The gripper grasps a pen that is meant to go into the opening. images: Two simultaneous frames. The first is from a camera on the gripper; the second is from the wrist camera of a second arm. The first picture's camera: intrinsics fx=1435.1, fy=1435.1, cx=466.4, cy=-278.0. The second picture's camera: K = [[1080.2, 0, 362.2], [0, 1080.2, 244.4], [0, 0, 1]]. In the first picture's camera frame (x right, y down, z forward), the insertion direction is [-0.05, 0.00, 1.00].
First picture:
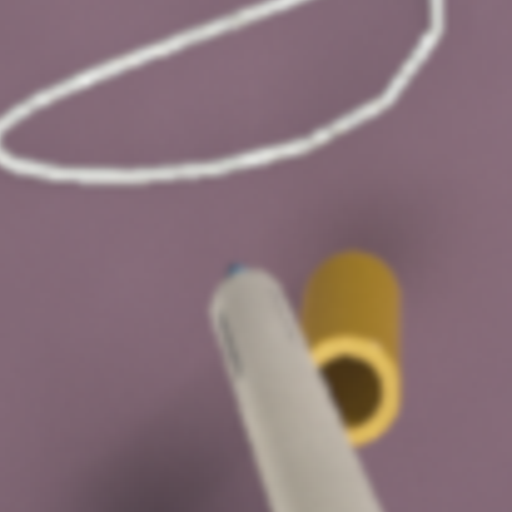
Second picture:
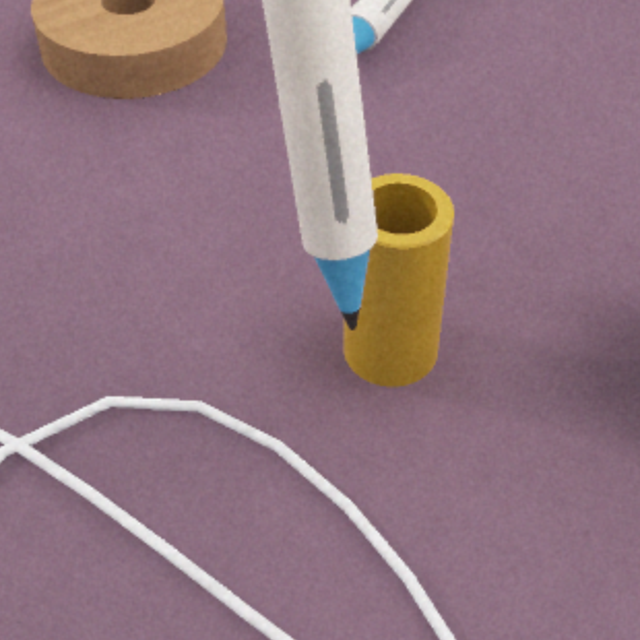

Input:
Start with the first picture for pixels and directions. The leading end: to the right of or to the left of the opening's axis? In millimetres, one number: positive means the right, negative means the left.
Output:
-21.3
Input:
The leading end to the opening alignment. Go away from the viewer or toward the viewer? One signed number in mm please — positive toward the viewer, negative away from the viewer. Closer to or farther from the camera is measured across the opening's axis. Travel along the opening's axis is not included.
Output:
-17.6
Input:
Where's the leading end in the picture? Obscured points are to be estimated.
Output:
x=232, y=266
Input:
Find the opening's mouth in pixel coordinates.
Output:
x=345, y=392
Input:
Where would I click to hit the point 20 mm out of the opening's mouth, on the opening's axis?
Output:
x=341, y=455
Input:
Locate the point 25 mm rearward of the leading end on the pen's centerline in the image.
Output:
x=256, y=329
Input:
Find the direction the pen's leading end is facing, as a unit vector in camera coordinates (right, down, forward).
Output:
[-0.30, 0.00, 0.96]
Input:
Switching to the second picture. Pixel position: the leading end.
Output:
x=352, y=327
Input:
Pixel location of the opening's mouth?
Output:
x=400, y=208
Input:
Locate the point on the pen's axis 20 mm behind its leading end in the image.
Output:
x=336, y=215
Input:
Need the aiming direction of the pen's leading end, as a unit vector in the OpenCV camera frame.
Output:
[0.11, 0.83, 0.55]
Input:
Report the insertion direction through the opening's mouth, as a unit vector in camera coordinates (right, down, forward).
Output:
[-0.02, 0.70, 0.71]
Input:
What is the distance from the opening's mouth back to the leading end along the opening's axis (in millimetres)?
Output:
0.3
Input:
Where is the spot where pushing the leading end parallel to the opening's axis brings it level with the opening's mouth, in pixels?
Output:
x=352, y=329
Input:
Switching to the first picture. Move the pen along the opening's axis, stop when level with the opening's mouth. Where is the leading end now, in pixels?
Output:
x=233, y=265
